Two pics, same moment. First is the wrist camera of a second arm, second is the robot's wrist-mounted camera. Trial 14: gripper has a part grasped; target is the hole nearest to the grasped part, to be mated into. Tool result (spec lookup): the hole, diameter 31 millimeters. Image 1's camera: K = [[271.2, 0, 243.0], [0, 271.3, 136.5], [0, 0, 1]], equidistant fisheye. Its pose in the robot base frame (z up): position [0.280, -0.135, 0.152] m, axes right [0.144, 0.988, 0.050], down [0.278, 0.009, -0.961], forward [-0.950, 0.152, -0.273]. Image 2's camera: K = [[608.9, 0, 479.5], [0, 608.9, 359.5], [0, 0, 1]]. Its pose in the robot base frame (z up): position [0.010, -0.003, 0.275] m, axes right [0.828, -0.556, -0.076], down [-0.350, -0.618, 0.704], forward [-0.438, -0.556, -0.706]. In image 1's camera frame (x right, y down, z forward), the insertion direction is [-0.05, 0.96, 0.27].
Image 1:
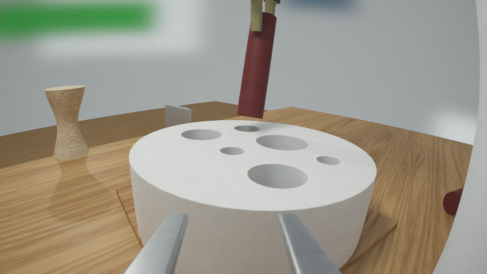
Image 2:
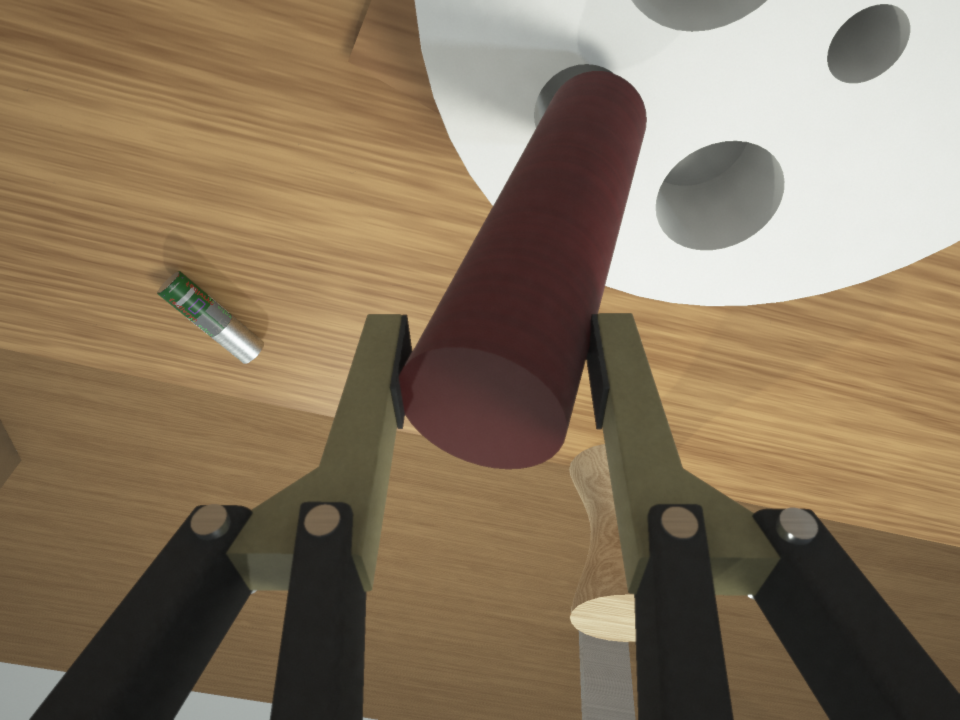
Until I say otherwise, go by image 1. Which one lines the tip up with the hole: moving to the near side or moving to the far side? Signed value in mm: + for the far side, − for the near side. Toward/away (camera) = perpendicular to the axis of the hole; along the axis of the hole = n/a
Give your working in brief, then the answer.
Image 1: tip at (249,117), hole at (247,128)
Image 2: tip at (595,122), hole at (581,114)
Let g be the gap along the axis, d the offset away from image 1's camera, and s the offset to the right in image 1
s ≈ 2.0 mm
In image 1 it looks 13.2 mm out along the axis: 0.97 g + 0.24 d = 13.2
In image 2 it looks 3.9 mm across the axis (right is positive): -0.98 d - 0.2 s = 3.9
Solving: g = 14.7 mm, d = -4.4 mm
=> 4.4
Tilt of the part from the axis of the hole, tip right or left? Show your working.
Tip at (249,117)
50 mm back along its center line: (255,73)
If it were straight, that would be at (252,72)
The difference has a component of 4.0 px right
At about 0.89 px/mm, that's 4.0 / 0.89 = 4.5 mm
Its tail end leans asin(4.5 / 50) = 5° that way, so its tip points left
=> left
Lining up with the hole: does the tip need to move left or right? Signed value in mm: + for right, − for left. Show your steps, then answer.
Tip at (249,117), hole at (247,128)
Gap along the axis ≈ 14.7 mm
Pushed straight in, it lands at (248,129)
Its miss has a component of 1.7 px right
Scale that way ≈ 0.87 px/mm
Offset = 1.7 / 0.87 = 2.0 mm
=> -2.0
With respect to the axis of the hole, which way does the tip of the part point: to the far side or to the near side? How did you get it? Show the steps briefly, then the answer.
If it were straight, the part would be seen about 78° from end-on
It's seen about 90° from end-on
Its tail end leans 90 - 78 = 12° to the far side, so its tip points to the near side
=> near side
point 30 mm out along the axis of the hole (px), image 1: (248,103)
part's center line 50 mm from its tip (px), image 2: (562,205)
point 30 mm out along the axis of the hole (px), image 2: (586,157)
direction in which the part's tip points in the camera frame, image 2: [0.29, -0.68, 0.68]
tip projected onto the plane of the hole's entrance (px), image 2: (593,103)
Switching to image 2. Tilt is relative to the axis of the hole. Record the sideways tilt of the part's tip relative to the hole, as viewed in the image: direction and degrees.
Right, 12°
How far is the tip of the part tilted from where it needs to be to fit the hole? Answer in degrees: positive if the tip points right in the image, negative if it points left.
+12°
